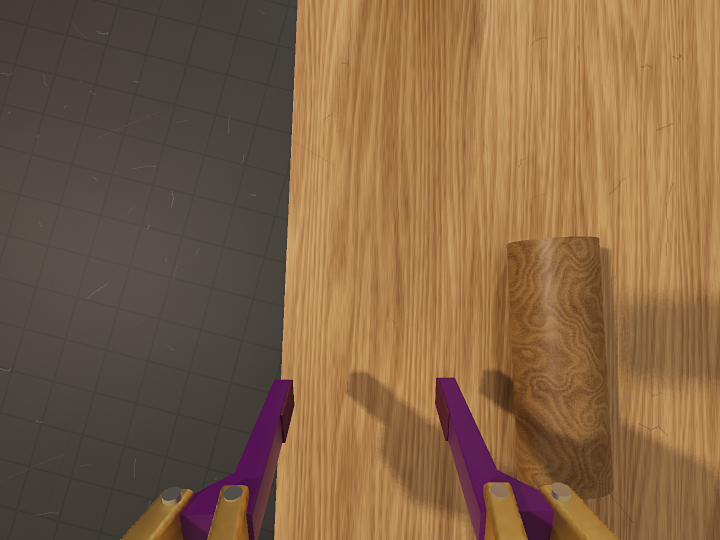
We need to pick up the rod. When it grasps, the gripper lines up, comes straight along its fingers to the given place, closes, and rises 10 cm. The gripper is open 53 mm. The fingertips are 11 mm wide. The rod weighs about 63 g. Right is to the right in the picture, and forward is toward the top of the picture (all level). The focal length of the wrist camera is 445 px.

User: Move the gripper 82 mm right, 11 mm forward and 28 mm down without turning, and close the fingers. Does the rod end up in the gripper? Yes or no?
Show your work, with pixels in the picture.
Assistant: Open fingertips: (491, 352) and (613, 351)
Their height above the table: 14 mm
Way in: clear.
The fingers overlap it by 26 mm from their tips.
Width at the pads: 36 mm
Once gripped, the pads press on it head-on.
Weight: about 63 g
Center of mass: (557, 359)
The pads can hold that.
Answer: Yes
